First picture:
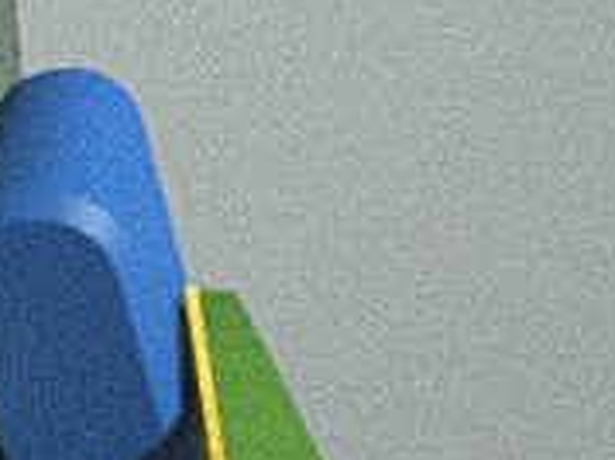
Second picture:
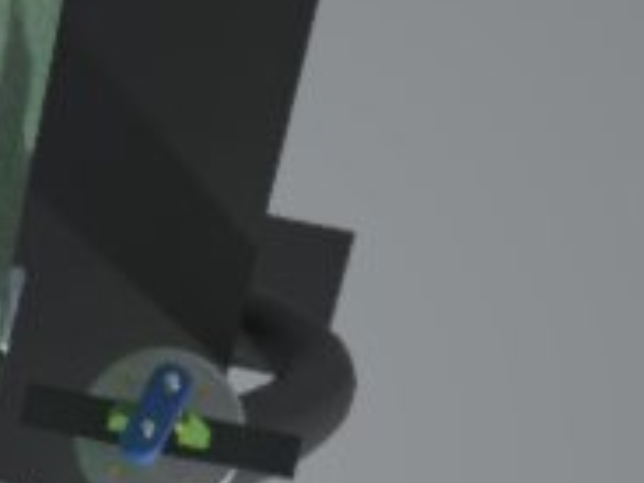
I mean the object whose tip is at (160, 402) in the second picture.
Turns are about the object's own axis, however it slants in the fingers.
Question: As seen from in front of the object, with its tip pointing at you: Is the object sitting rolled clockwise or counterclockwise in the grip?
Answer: clockwise

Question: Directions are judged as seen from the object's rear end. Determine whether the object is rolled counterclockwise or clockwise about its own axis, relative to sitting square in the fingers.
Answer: counterclockwise

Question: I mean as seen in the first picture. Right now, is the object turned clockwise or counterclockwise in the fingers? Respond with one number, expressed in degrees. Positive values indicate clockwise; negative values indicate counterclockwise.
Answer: -15
